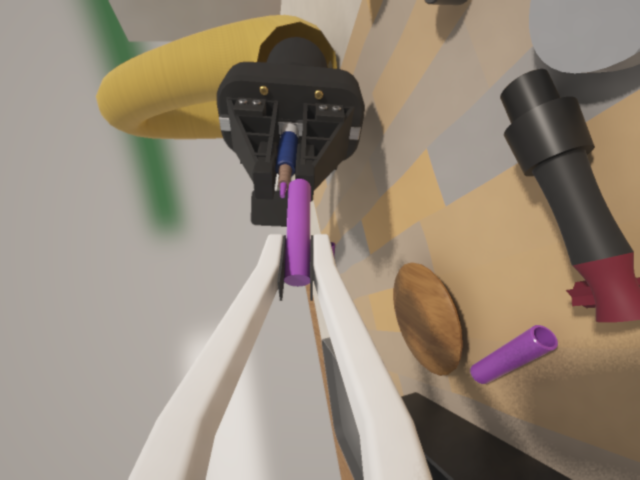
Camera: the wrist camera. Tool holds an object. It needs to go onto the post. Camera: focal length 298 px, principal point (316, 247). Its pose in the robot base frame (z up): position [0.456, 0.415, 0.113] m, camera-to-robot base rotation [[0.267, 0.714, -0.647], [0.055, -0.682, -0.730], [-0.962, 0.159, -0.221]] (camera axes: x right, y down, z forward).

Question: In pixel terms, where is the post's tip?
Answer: (282, 196)

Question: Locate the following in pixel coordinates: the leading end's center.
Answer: (299, 186)

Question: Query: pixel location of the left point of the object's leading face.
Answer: (288, 185)

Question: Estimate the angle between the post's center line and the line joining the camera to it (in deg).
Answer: 38

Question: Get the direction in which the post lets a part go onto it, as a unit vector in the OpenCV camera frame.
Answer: [-0.01, -0.73, 0.68]

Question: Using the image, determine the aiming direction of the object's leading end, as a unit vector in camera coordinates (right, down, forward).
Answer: [-0.02, -0.83, 0.55]

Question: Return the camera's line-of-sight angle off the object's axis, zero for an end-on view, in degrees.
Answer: 45

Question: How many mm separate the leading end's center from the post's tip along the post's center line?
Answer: 2 mm

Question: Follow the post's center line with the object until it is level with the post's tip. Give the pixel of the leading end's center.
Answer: (299, 183)

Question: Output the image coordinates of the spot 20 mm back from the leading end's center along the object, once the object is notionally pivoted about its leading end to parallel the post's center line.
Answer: (298, 215)

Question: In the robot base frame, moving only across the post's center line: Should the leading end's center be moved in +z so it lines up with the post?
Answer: Yes

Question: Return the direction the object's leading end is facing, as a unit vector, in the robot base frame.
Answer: [-0.96, 0.17, -0.24]

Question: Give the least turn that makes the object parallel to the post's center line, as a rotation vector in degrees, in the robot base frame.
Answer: [-2, -1, 9]

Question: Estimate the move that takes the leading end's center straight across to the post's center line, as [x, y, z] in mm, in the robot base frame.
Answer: [-2.2, -7.7, 8.0]

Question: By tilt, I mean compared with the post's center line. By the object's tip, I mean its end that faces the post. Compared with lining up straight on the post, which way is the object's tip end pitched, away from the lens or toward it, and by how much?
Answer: Toward the lens, 9°

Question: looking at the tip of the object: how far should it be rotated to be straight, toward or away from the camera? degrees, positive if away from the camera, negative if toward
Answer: +9°

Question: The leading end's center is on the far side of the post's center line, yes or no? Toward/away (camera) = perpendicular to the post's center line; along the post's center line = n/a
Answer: No

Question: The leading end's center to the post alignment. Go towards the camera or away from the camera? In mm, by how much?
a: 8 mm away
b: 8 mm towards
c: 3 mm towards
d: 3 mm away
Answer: a
